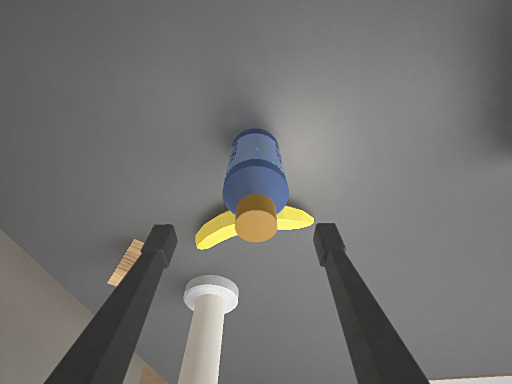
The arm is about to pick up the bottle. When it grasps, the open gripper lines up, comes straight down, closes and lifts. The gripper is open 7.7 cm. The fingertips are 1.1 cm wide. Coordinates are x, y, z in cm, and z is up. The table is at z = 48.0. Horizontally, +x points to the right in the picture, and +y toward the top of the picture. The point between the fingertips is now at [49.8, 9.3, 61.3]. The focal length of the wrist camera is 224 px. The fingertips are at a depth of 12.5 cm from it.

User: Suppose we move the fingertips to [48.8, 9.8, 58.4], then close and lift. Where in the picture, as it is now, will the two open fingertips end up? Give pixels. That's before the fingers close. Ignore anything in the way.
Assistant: [171, 195] and [289, 194]

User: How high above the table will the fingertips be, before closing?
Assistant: 10.4 cm

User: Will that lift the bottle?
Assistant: No.
